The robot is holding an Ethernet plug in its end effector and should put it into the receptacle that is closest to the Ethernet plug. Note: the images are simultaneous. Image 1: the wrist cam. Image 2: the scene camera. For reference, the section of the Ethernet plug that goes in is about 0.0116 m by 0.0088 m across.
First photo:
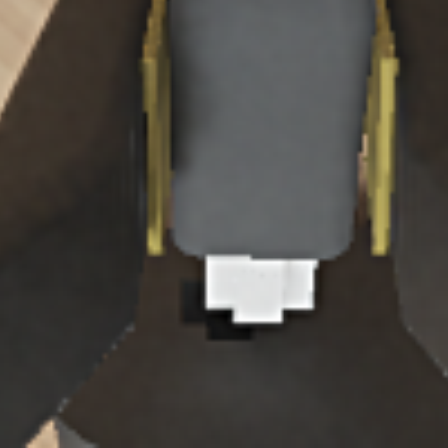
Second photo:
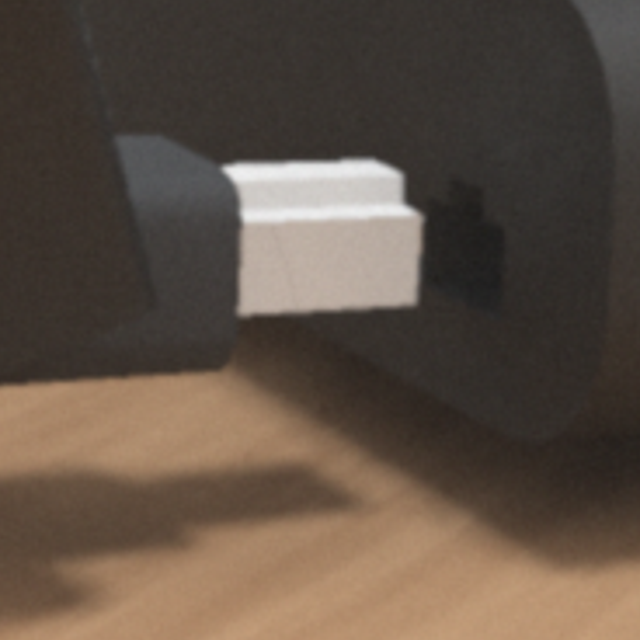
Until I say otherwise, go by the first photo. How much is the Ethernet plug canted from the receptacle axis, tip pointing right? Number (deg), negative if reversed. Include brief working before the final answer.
Tip at [258, 286]
30 mm back along its center line: [266, 121]
If it were straight, that would be at [256, 117]
The difference has a component of 9.8 px right
At about 10.14 px/mm, that's 9.8 / 10.14 = 1.0 mm
Its tail end leans asin(1.0 / 30) = 2° that way, so its tip points left
Answer: -2

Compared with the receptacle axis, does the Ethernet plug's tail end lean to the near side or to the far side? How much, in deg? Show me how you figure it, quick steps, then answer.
Tip at [258, 286]
30 mm back along its center line: [266, 121]
If it were straight, that would be at [256, 117]
The difference has a component of 3.8 px to the near side
At about 7.14 px/mm, that's 3.8 / 7.14 = 0.5 mm
Its tail end leans asin(0.5 / 30) = 1° that way, so its tip points to the far side
Answer: 1° to the near side

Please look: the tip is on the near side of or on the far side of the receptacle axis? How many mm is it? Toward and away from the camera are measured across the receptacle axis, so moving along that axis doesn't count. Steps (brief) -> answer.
The first photo: tip at [258, 286], receptacle at [230, 302]
The second photo: tip at [387, 241], receptacle at [463, 258]
Let g be the gap along the axis, d the offset away from the first photo's camera, and s the offset to the right in the first photo
s ≈ 3.1 mm
In the first photo it looks 1.9 mm out along the axis: 0.57 g + 0.82 d - 0.01 s = 1.9
In the second photo it looks 5.5 mm out along the axis: 0.88 g + 0.11 d + 0.46 s = 5.5
Solving: g = 4.7 mm, d = -0.9 mm
Answer: 0.9 mm to the near side
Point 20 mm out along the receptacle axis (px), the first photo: [227, 200]
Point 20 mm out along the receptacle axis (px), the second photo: [210, 278]
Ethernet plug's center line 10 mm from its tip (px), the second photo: [260, 247]
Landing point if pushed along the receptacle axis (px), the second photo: [443, 237]
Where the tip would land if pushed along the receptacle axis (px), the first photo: [258, 308]

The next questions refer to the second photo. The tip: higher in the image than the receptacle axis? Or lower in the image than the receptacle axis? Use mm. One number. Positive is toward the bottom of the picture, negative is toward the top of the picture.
-1.6
